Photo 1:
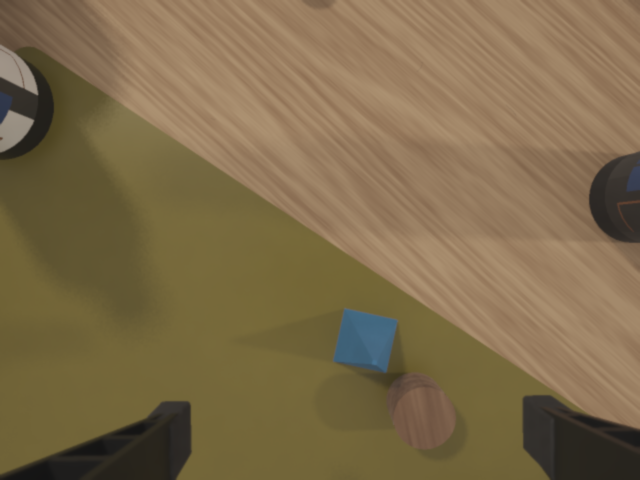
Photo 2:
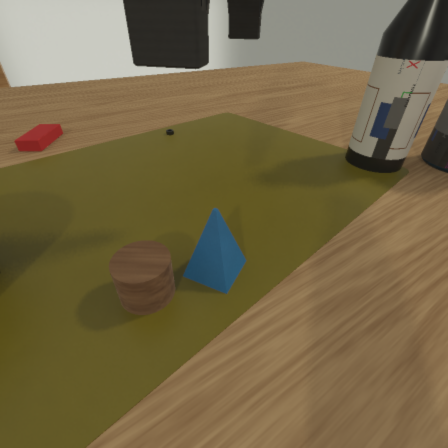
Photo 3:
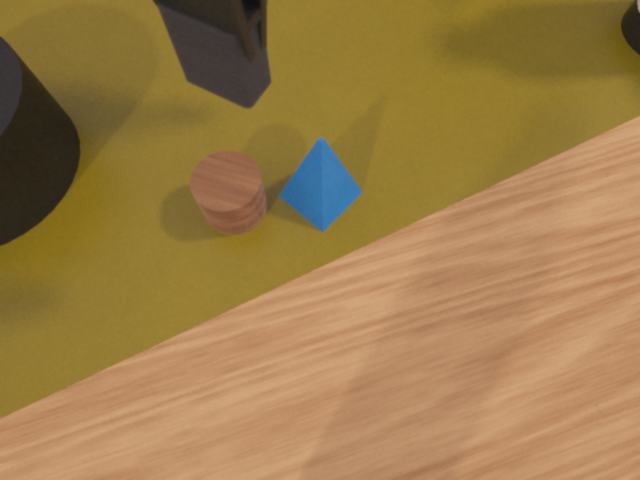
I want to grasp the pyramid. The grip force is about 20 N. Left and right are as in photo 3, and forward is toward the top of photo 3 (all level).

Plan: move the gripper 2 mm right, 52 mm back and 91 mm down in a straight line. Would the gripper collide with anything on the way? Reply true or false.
false
